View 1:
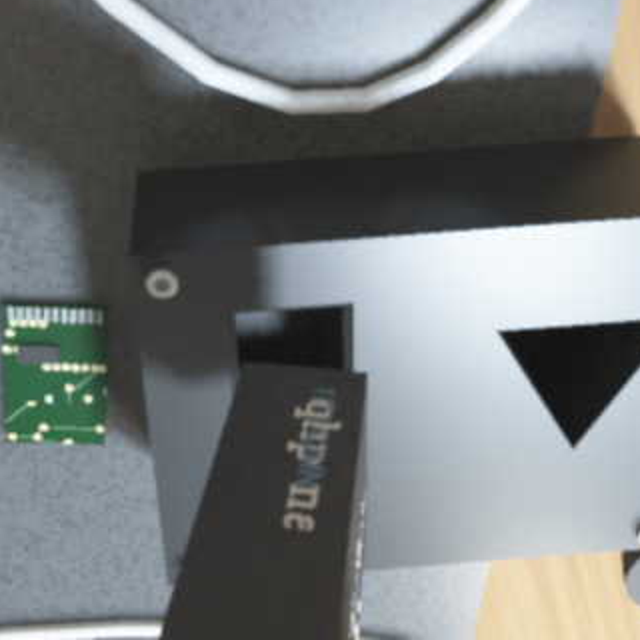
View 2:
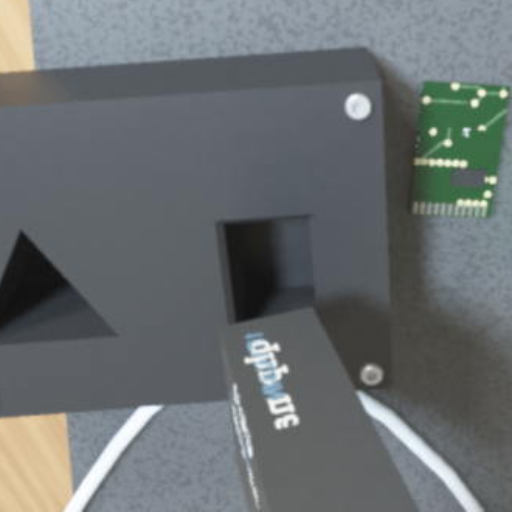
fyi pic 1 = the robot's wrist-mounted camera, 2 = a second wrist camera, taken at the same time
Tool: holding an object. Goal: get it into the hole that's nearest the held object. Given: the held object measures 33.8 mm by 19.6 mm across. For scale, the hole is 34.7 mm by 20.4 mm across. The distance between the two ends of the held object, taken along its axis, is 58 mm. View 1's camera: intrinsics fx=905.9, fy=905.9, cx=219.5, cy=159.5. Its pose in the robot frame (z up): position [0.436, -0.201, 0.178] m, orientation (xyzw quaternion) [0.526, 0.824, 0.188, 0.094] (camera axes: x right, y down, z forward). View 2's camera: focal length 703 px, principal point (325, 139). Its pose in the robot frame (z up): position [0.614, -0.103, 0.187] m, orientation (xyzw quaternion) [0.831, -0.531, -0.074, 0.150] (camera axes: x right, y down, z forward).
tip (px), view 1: (307, 449)
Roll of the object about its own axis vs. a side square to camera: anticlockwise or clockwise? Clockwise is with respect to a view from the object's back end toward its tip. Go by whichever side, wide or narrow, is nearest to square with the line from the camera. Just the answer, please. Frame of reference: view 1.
anticlockwise
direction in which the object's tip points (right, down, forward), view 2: [-0.29, -0.30, 0.91]
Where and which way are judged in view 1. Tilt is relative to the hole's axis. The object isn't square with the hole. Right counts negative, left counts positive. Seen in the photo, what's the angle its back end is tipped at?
15°
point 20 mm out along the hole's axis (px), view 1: (306, 463)
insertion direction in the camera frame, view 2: [-0.04, -0.33, 0.94]
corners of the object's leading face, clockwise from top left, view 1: (243, 361), (367, 371), (366, 533), (253, 519)
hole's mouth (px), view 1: (292, 389)
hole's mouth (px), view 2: (272, 288)
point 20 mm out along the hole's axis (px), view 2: (269, 336)
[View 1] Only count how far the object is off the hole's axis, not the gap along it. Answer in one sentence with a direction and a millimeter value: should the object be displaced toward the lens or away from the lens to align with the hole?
It should be displaced 8 mm away from the lens.
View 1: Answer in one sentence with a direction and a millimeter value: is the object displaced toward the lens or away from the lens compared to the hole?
It is displaced 8 mm toward the lens.
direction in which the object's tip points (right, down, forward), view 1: [0.21, -0.41, 0.88]
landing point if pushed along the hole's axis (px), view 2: (276, 316)
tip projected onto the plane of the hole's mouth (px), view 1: (289, 355)
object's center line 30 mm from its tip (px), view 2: (311, 490)
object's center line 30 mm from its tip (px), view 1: (278, 604)
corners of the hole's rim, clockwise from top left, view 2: (222, 227), (309, 220), (318, 344), (238, 351)
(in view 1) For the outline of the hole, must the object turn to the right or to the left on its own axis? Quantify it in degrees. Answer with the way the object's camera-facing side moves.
0°
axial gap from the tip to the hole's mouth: 26 mm
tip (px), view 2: (273, 384)
